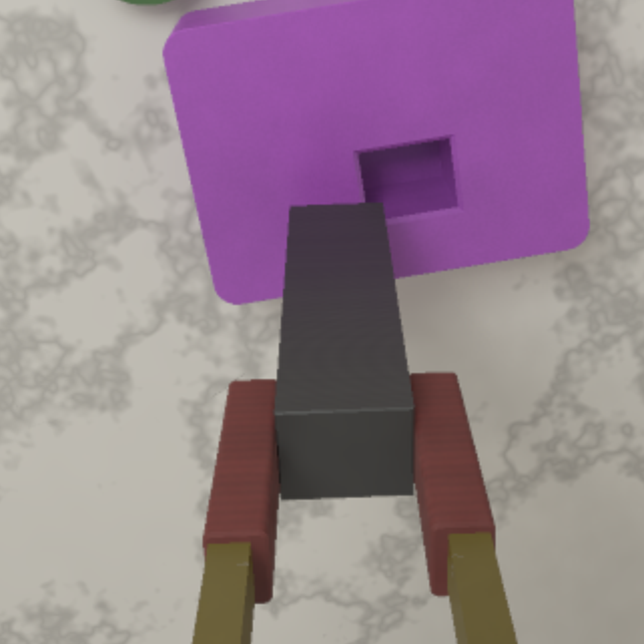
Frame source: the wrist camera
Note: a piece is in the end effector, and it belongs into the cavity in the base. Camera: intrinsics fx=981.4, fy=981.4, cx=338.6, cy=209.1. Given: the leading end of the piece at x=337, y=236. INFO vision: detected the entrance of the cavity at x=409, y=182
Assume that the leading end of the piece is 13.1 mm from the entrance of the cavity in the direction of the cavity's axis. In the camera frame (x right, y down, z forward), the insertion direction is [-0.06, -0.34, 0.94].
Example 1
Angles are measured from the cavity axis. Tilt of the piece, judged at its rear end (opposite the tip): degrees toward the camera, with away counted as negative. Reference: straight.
-2°

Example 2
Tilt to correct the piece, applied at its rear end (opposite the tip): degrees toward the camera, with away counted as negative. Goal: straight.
2°

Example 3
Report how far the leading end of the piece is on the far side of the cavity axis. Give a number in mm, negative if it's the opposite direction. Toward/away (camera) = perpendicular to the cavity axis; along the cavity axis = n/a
3.8

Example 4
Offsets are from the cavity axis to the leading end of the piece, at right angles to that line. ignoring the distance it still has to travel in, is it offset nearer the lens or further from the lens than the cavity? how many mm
further from the lens, 3.8 mm

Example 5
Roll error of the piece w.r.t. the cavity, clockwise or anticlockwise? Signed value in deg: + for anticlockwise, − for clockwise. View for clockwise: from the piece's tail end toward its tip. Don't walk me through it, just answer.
-7

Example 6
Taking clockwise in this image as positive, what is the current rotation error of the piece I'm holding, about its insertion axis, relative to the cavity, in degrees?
+7°

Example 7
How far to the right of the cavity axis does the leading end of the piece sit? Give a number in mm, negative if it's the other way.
-19.6

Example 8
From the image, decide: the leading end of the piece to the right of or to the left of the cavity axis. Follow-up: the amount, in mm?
left, 19.6 mm
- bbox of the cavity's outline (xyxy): [358, 139, 459, 223]
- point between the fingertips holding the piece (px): x=344, y=405
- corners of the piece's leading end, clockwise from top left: x=289, y=205, x=382, y=201, x=384, y=267, x=293, y=270
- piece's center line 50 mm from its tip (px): x=341, y=349
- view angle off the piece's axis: 25°
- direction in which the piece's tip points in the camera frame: [-0.02, -0.39, 0.92]
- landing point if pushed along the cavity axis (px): x=334, y=216
